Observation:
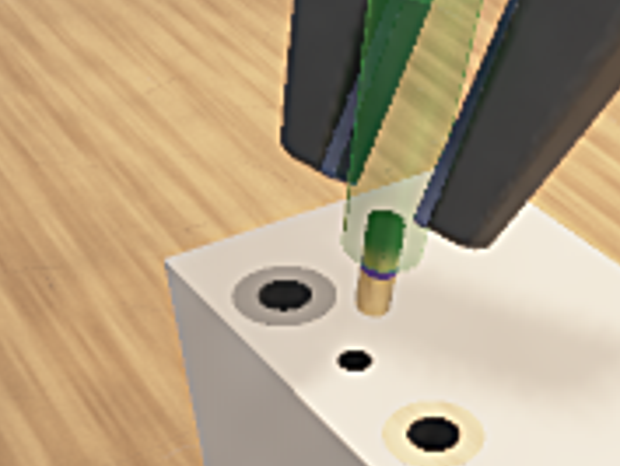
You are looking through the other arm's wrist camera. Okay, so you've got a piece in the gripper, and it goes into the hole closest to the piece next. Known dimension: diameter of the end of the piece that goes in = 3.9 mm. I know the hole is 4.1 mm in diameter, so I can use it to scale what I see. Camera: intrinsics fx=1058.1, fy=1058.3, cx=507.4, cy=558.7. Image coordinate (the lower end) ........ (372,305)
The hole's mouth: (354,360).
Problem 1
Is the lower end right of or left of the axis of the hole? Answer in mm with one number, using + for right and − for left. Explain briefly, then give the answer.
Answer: Lower end at (372,305), hole at (354,360)
Gap along the axis ≈ 8.2 mm
Pushed straight in, it lands at (374,365)
Its miss has a component of 19.0 px right
Scale that way ≈ 8.78 px/mm
Offset = 19.0 / 8.78 = 2.2 mm
Answer: +2.2

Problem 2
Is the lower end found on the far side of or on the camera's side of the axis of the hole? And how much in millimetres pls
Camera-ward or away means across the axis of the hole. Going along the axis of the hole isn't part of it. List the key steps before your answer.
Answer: Lower end at (372,305), hole at (354,360)
Gap along the axis ≈ 8.2 mm
Pushed straight in, it lands at (374,365)
Its miss has a component of 4.8 px towards the camera
Scale that way ≈ 5.47 px/mm
Offset = 4.8 / 5.47 = 0.9 mm
Answer: Camera's side, 0.9 mm

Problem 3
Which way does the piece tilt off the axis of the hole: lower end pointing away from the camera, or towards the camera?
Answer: Away
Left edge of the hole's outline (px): (336,360)
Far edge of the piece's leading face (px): (372,293)
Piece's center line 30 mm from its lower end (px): (418,41)
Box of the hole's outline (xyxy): [336, 349, 372, 371]
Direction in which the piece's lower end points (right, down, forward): [-0.23, 0.57, 0.78]
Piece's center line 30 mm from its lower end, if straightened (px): (364,18)
